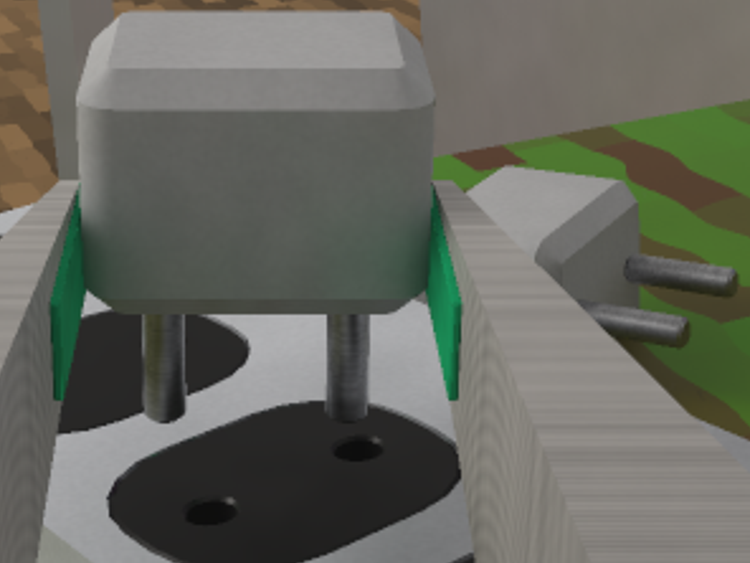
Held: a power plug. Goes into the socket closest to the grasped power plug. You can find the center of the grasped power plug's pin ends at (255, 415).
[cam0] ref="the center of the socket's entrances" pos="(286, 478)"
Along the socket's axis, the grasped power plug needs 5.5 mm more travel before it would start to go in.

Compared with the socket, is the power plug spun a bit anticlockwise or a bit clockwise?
clockwise
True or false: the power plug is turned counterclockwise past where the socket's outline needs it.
False
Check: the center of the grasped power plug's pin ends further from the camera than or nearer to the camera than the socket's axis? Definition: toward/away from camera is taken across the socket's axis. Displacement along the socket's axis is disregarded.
further
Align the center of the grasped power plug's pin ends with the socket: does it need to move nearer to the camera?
yes
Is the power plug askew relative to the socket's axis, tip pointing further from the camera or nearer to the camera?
further
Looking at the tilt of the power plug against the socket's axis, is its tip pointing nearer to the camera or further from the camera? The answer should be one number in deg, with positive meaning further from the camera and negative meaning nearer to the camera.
+3
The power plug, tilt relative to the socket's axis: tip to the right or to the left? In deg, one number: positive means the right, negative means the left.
-4
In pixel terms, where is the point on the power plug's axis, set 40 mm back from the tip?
(255, 49)
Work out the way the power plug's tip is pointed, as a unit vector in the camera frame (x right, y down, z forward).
[0.00, 0.94, 0.35]
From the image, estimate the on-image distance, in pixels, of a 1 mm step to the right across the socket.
9.7
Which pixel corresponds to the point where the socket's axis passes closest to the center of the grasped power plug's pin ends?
(282, 430)
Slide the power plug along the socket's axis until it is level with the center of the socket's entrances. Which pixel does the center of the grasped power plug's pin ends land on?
(260, 462)
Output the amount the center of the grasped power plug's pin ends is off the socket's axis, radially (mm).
4.7 mm
